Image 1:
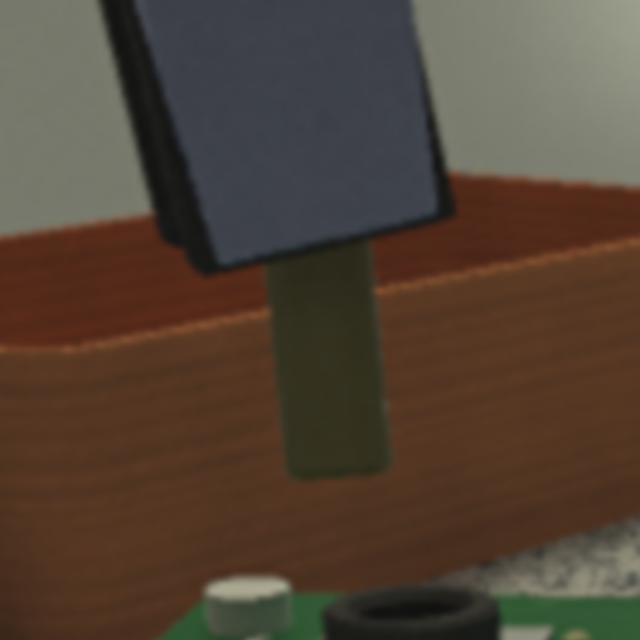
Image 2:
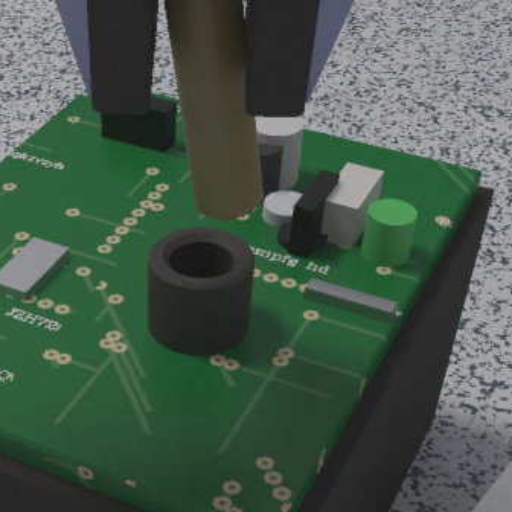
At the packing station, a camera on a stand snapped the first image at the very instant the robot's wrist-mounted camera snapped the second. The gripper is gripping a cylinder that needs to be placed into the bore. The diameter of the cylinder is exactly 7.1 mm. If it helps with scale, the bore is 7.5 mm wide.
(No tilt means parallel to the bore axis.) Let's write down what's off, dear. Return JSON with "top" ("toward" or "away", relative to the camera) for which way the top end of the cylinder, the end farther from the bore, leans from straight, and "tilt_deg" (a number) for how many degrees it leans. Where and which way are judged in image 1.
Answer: {"top": "away", "tilt_deg": 10}
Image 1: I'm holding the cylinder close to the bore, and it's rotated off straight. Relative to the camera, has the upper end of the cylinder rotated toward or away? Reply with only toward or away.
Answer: away
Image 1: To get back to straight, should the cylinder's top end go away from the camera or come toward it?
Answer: Toward
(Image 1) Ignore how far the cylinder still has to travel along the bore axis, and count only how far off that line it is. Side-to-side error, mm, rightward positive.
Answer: -4.1 mm
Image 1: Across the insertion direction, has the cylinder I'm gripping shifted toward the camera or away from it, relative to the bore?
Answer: It has shifted toward the camera.
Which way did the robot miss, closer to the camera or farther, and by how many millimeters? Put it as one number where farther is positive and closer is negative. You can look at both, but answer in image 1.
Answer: -3.4 mm
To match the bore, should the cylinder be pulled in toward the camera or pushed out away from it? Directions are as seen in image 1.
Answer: Pushed out
